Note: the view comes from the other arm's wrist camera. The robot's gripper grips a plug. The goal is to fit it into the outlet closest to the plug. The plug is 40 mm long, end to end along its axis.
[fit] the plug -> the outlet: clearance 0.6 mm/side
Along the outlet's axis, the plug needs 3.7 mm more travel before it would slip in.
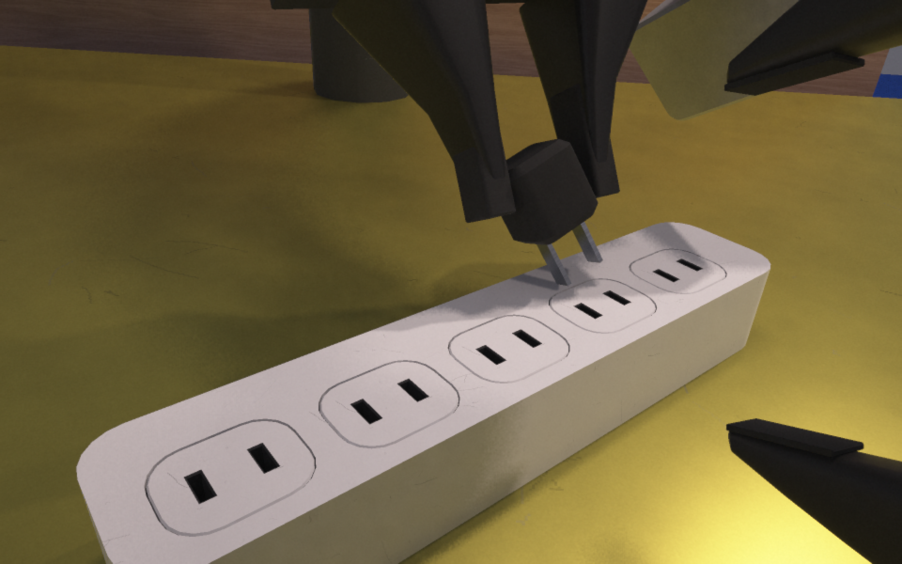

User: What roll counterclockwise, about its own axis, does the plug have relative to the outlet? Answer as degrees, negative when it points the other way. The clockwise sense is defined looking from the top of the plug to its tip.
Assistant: -10.3

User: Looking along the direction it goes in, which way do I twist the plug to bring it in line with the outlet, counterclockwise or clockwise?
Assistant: Twist it 10.3° counterclockwise.

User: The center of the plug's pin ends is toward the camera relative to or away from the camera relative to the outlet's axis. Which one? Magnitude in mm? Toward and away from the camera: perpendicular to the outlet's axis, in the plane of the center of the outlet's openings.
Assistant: 9.7 mm away

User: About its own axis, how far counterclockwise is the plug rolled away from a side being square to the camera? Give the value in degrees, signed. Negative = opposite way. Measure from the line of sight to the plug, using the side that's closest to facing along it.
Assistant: 27.1

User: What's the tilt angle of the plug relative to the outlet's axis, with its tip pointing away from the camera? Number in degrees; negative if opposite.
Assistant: -2.1

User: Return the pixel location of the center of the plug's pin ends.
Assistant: (580,273)

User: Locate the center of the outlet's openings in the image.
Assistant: (602,304)

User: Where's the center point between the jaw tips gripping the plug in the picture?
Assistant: (544,207)

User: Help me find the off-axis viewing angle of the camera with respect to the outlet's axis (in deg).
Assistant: 59.9

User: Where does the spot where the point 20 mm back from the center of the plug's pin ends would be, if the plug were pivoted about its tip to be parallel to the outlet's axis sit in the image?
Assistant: (590,212)

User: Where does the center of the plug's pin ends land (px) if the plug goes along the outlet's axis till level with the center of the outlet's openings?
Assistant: (578,283)
